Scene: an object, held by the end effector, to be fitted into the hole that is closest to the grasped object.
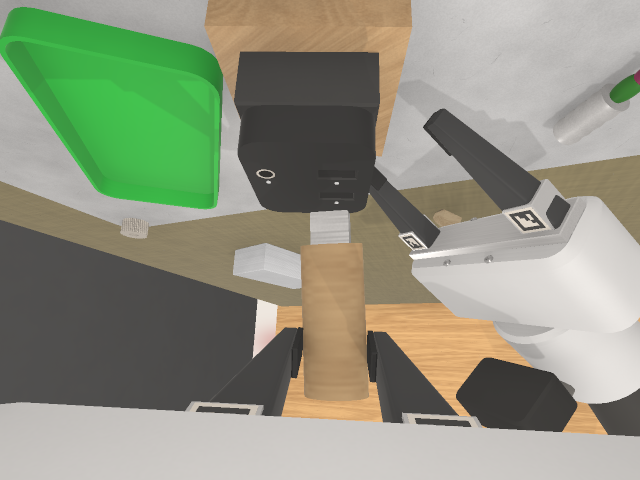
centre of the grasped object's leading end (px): (330, 212)
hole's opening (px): (337, 175)
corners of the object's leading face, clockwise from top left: (310, 212), (346, 209), (348, 212), (313, 214)
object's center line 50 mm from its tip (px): (334, 340)
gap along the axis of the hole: 19.1 mm
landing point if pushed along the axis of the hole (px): (331, 169)
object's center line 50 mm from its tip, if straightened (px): (326, 342)
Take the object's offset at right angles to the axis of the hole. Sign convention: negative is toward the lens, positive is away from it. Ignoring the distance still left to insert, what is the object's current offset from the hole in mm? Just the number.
-4.8
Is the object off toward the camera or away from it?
toward
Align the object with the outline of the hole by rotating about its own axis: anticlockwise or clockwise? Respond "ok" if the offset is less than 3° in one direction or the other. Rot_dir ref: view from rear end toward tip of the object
clockwise
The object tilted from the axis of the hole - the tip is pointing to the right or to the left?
left
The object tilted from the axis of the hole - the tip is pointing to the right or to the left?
left
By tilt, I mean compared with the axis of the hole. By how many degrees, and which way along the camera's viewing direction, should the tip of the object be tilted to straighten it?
12° away from the camera
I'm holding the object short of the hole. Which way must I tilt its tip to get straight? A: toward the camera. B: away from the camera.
B
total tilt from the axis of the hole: 12°
